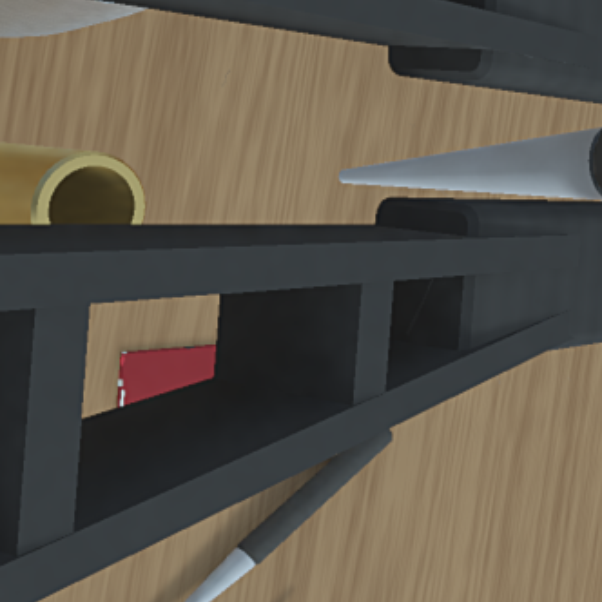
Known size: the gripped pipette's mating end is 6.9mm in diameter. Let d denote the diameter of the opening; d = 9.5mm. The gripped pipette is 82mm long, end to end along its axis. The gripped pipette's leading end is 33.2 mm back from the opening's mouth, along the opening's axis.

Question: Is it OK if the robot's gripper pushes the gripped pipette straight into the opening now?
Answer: Not yet. Swing the gripped pipette's rear end 6° down in the image, pivoting on its tip. Shift the gripped pipette 6 mm down in the image and 3 mm toward the camera. Then guide it straight in.
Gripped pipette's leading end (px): (344, 176)
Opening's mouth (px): (92, 208)
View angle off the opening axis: 34°
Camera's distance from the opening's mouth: 16.1 cm
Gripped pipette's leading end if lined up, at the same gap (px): (314, 236)
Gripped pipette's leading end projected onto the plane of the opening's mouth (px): (124, 154)
